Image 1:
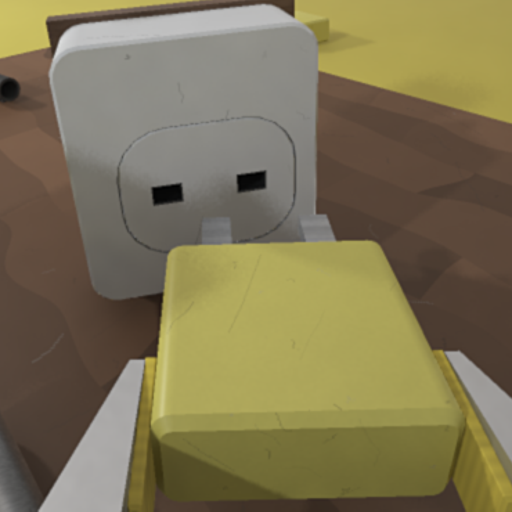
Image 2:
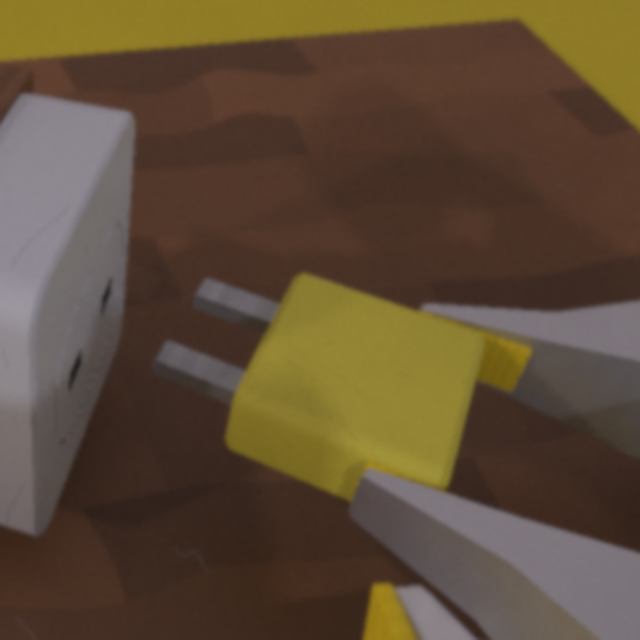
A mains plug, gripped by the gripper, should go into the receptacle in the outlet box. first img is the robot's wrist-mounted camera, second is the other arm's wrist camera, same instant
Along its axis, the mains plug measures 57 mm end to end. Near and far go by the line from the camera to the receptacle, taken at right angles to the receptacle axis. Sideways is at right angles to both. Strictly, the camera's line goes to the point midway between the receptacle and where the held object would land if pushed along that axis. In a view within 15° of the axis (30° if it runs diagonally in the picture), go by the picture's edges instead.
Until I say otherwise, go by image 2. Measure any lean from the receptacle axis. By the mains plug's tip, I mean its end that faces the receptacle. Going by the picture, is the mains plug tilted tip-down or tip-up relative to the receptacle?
tip-up
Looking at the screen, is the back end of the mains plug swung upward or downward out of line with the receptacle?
downward
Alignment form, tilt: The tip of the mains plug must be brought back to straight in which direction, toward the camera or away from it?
The tip must be brought back 6° toward the camera.
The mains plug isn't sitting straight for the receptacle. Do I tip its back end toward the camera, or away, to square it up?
Away
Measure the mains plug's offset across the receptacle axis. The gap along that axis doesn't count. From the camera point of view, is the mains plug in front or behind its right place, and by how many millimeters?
Behind, 7.3 mm
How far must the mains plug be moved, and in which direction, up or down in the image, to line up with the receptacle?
6.3 mm down
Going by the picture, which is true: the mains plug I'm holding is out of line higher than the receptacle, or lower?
higher
